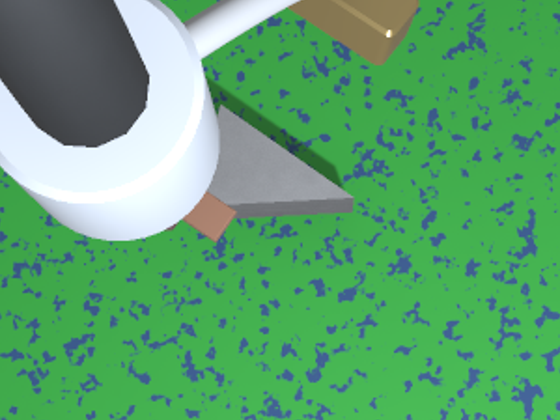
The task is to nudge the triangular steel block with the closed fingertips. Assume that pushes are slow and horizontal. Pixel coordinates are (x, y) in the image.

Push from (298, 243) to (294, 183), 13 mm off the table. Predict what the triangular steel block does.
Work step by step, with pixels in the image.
In the image, it goes mostly up.
The center of mass is at (256, 177).
The push's line passes right of the center of mass.
Pushing up, right of the center of mass, turns it counterclockwise.
Answer: It slides, and turns counterclockwise by about 30° (seen from above).
